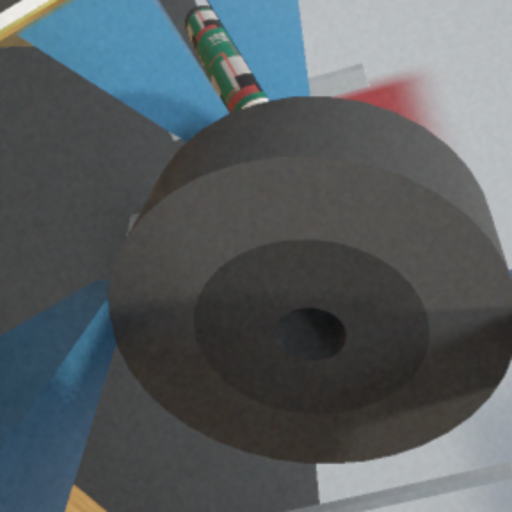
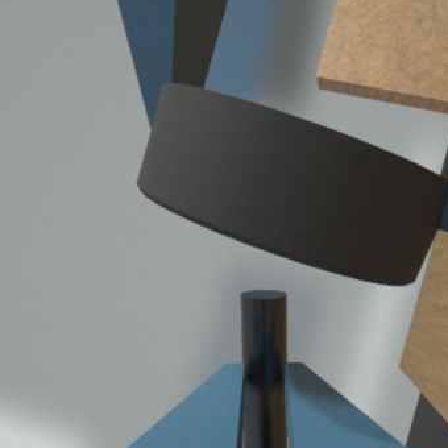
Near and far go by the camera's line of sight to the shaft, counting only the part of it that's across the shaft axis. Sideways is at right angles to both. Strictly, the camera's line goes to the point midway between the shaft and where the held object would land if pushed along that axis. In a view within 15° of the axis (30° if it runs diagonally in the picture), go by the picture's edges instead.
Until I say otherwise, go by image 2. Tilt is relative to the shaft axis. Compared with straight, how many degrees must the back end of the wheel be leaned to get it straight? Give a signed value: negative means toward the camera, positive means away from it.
+3°

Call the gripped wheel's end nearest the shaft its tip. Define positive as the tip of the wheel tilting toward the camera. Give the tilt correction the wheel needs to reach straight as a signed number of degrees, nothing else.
3

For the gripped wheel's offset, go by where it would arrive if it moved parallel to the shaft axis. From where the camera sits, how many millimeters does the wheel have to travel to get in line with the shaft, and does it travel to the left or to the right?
1.9 mm, to the left

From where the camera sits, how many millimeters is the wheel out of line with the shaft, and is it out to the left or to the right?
1.9 mm, to the right

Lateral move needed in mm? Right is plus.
-1.9 mm

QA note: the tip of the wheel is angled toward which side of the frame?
Left

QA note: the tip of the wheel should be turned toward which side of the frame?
Right
